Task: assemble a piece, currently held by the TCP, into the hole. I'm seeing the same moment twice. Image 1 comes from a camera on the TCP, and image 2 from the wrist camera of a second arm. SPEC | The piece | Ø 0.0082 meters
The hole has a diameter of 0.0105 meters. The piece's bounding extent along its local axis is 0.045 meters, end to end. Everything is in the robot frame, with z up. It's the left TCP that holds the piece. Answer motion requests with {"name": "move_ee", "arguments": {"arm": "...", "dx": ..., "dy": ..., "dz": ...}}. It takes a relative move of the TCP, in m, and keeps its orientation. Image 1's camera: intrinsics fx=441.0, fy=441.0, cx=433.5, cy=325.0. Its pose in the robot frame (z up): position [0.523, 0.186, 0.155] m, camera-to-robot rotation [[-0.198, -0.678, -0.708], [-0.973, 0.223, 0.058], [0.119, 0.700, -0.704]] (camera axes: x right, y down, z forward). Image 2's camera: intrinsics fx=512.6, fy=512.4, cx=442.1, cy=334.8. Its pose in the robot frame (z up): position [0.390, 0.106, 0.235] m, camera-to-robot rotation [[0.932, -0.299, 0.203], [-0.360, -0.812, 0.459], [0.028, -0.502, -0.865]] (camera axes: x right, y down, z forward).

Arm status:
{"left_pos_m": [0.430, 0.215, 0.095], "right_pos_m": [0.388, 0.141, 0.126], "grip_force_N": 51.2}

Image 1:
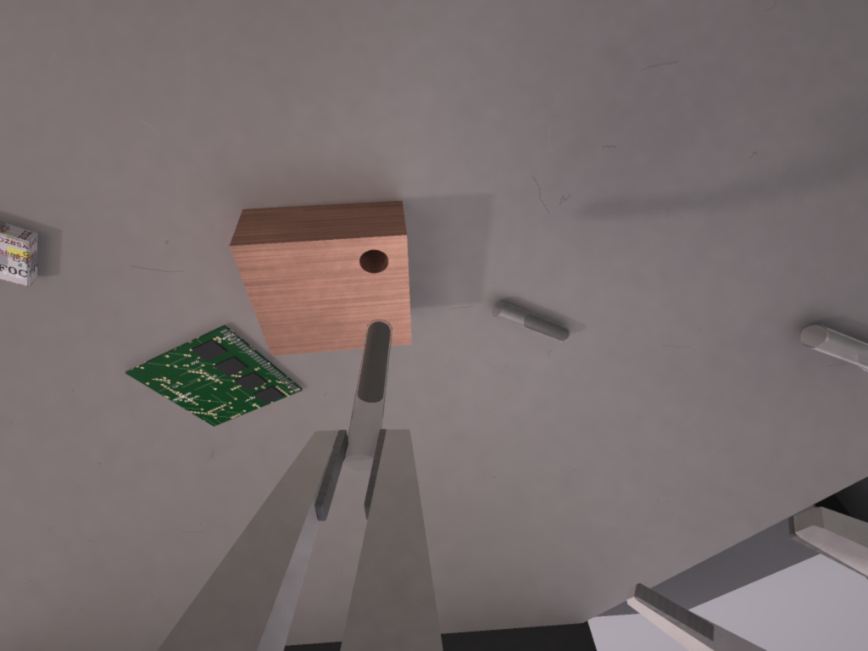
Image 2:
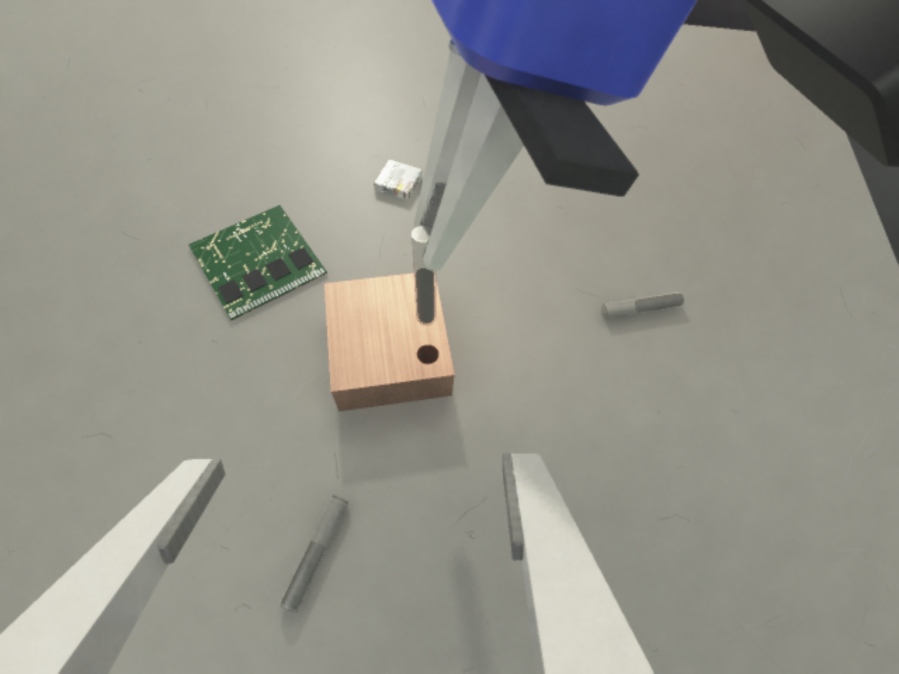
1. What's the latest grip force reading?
51.2 N

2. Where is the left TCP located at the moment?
[0.430, 0.215, 0.095]
